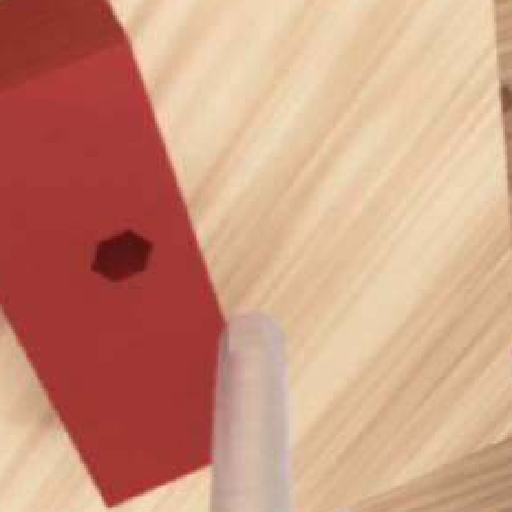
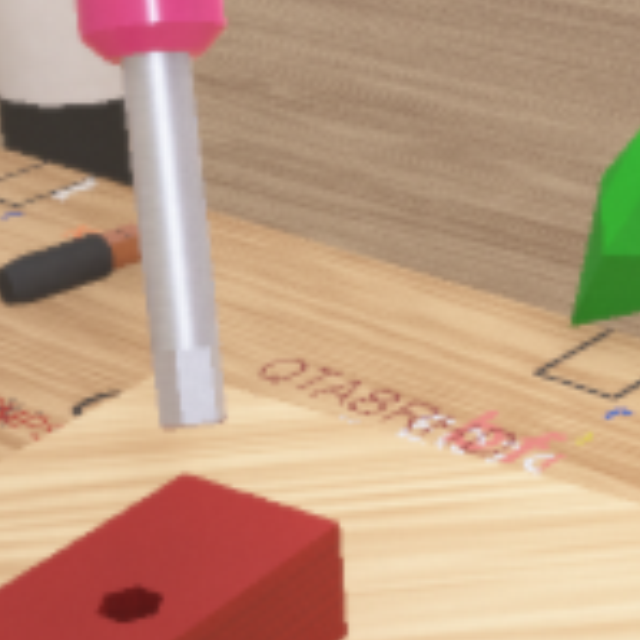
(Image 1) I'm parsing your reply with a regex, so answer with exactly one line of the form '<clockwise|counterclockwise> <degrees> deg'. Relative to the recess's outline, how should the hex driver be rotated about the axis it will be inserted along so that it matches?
counterclockwise 4 deg
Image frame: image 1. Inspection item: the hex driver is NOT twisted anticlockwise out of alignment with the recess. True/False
True
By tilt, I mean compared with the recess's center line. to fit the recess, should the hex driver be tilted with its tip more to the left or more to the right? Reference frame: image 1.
left
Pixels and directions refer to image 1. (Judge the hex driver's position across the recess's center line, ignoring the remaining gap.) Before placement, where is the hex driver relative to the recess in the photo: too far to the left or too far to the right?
It's too far to the right.
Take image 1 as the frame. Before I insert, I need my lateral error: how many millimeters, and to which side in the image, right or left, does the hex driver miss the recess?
11 mm, right
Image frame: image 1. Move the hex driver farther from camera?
Yes
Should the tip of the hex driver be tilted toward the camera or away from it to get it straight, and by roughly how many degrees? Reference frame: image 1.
Toward the camera, 18°
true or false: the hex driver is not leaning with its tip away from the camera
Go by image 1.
false
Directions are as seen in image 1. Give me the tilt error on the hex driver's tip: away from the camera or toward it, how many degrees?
Away from the camera, 18°
